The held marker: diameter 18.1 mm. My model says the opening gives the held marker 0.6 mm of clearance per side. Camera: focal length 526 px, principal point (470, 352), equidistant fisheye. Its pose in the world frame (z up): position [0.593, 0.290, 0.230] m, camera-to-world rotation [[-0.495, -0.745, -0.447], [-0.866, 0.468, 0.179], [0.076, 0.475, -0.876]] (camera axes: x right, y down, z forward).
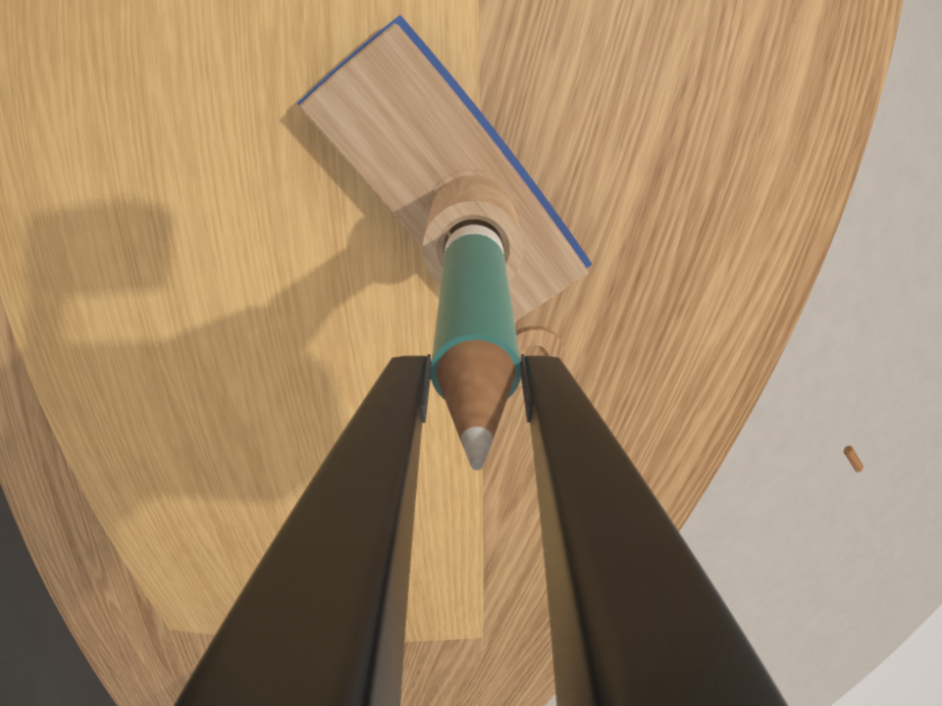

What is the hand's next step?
It's lined up and straight, so guide it straight in.

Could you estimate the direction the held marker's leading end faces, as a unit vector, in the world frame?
[0.01, -0.09, -1.00]

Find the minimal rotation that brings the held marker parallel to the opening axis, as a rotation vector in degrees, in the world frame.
[0, 0, 0]

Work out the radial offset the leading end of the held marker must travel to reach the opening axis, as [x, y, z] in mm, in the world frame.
[0.0, 0.3, 0.0]
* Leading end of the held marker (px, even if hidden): (474, 251)
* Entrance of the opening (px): (473, 249)
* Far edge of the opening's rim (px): (473, 277)
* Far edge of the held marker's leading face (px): (474, 274)
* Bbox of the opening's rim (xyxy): [442, 220, 503, 277]
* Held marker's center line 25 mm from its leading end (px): (474, 283)
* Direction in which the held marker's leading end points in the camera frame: [0.00, -0.52, 0.85]
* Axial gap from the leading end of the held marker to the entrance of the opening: 2 mm
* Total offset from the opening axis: 0 mm
